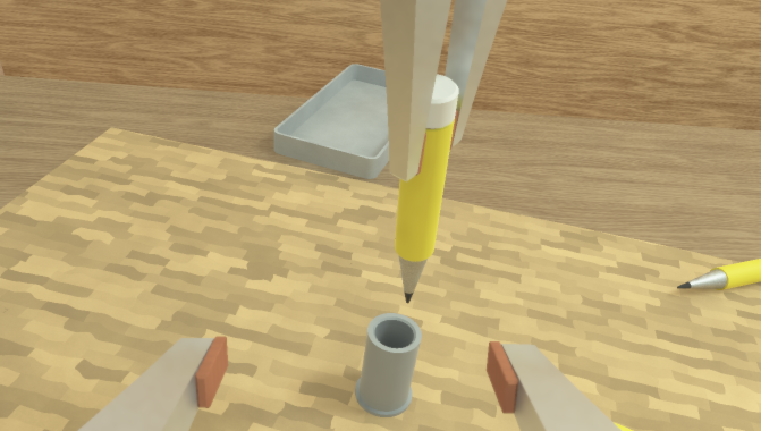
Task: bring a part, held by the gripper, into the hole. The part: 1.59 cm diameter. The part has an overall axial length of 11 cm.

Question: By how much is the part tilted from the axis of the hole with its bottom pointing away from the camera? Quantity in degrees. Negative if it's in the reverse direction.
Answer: 10.6
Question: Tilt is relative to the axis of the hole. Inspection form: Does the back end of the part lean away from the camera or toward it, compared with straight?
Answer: The back end leans 10.6° toward the camera.
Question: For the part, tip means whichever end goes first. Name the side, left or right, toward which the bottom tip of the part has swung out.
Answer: right
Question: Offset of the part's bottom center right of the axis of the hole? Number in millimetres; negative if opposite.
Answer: 3.3
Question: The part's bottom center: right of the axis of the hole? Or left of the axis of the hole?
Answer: Right
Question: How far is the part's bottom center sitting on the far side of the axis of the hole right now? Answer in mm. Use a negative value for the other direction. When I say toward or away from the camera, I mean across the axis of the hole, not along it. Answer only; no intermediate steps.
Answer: -5.1
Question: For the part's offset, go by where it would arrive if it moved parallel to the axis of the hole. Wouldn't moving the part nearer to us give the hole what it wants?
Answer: No
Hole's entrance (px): [394, 332]
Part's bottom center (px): [407, 301]
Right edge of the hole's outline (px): [414, 336]
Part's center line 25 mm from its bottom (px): [412, 265]
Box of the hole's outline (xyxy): [374, 318, 414, 347]
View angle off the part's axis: 37.3°
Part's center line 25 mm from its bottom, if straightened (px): [416, 258]
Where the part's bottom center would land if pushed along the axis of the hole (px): [400, 341]
